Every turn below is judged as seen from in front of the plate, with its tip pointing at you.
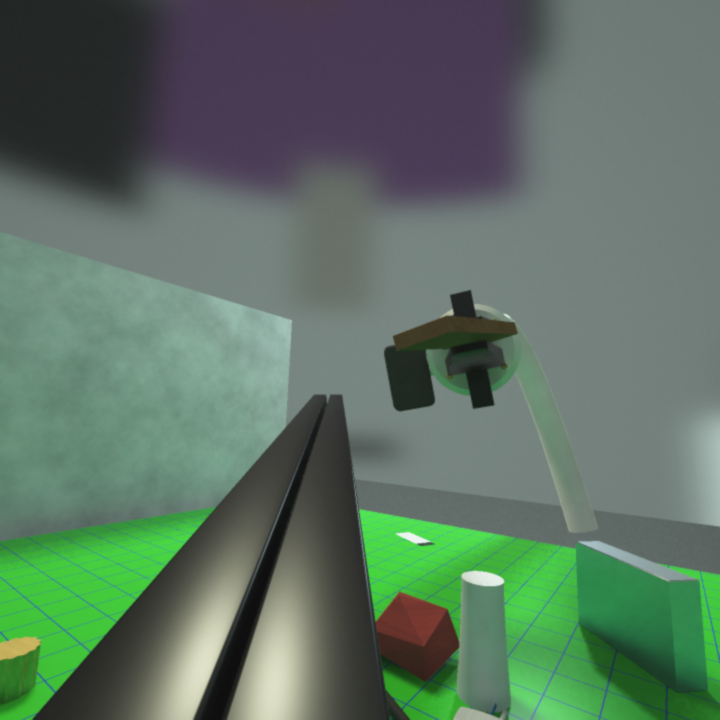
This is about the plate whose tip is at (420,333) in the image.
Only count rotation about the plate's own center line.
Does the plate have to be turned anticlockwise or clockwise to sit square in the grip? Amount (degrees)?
Clockwise, 4.6°
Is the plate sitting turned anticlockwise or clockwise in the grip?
Anticlockwise
